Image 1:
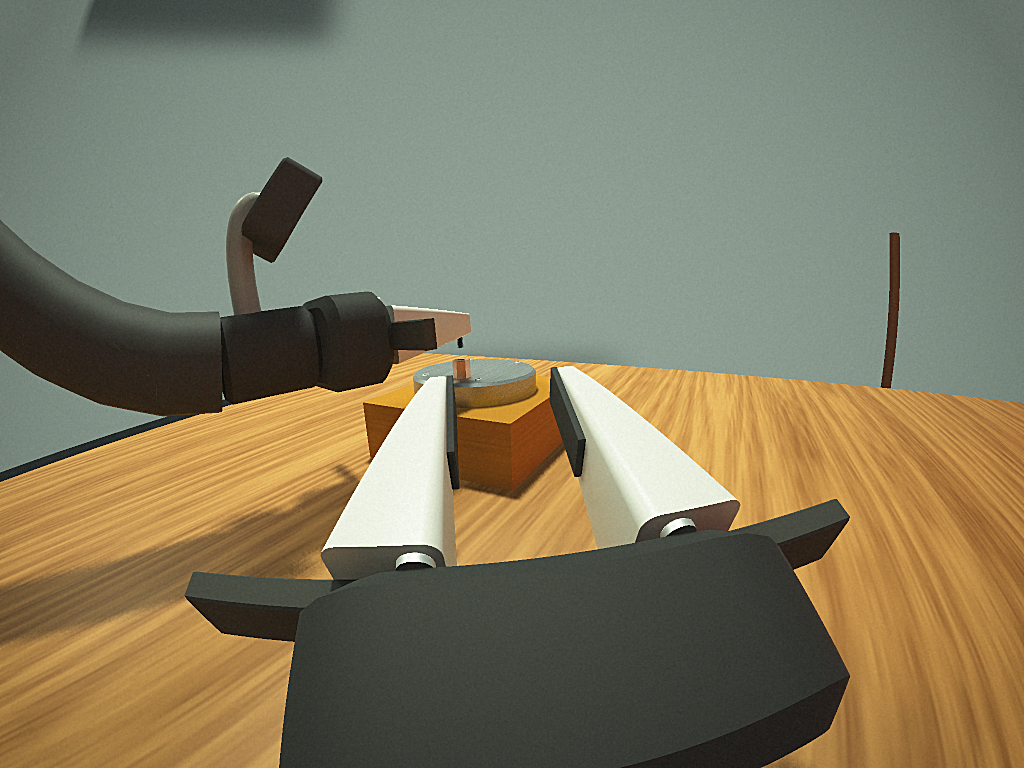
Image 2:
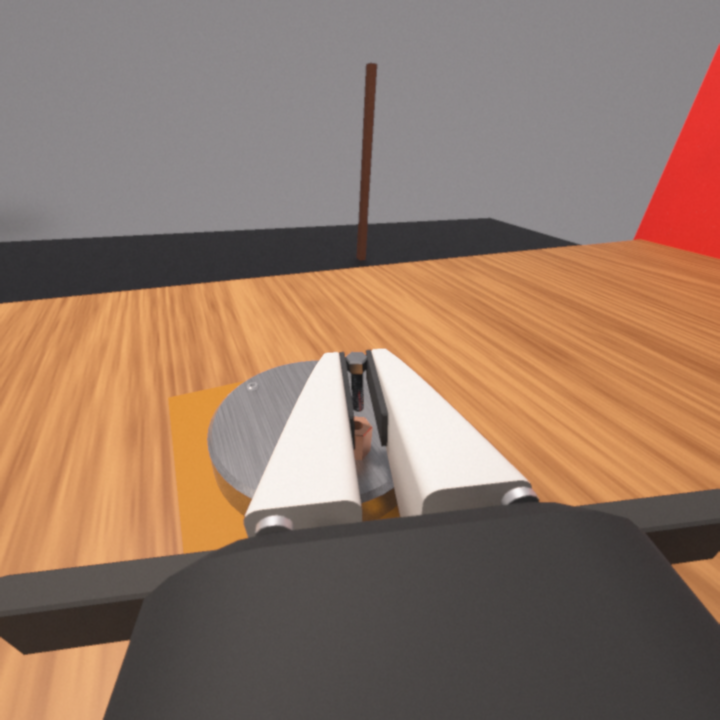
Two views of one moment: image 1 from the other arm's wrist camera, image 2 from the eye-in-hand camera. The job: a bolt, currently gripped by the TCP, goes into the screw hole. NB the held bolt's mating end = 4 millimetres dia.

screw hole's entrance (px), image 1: (461, 359)
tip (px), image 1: (460, 347)
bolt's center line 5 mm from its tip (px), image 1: (459, 339)
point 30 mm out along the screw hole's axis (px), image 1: (458, 310)
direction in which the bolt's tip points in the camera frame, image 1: [0.09, 0.98, 0.18]
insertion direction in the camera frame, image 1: [0.03, 0.97, 0.23]
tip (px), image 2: (358, 408)
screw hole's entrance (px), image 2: (356, 425)
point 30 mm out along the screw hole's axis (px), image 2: (361, 347)
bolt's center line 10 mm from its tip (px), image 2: (357, 383)
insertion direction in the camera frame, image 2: [-0.05, 0.85, 0.53]
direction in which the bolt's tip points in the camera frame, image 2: [0.02, 0.84, 0.54]
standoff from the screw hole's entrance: 7 mm
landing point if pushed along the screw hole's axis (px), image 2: (356, 425)
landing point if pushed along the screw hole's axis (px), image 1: (461, 359)

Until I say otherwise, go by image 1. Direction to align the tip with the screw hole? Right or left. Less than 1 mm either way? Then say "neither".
neither

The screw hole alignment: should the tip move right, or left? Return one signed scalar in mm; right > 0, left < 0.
0

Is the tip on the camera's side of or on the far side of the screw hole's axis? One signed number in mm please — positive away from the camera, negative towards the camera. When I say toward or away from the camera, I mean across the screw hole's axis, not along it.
0
